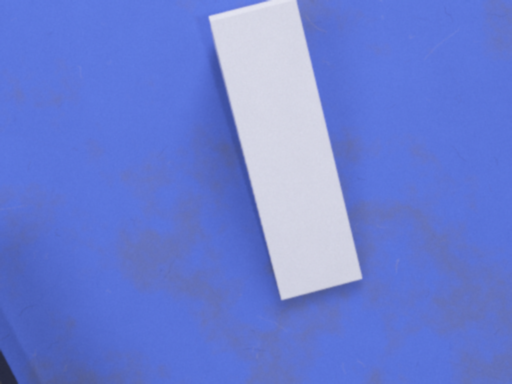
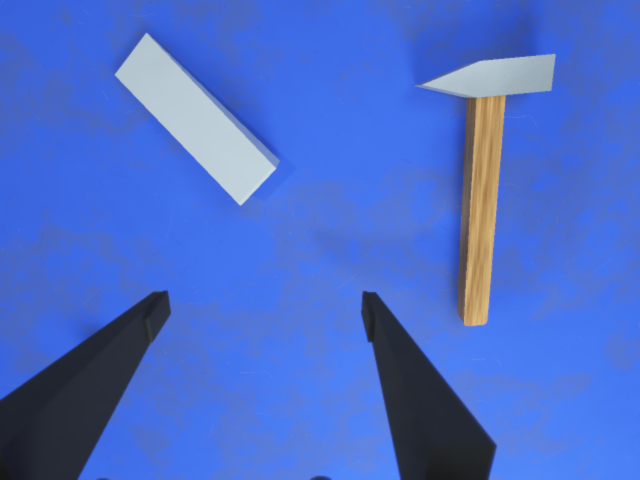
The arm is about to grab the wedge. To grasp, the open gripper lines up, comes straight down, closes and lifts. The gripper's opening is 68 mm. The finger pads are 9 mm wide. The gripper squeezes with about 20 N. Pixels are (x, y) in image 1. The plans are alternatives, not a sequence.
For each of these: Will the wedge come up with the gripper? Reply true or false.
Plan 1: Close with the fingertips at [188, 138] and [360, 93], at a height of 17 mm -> true
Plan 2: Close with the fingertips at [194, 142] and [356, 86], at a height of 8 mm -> true
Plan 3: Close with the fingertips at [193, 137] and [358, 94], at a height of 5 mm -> true
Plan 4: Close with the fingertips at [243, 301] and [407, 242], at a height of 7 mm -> false
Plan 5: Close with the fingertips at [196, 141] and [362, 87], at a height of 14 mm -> true
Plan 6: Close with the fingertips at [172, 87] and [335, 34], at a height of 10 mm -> true
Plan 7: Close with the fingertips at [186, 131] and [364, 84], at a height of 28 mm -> false
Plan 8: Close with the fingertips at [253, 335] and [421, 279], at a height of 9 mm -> false
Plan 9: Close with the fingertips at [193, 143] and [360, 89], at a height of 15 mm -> true
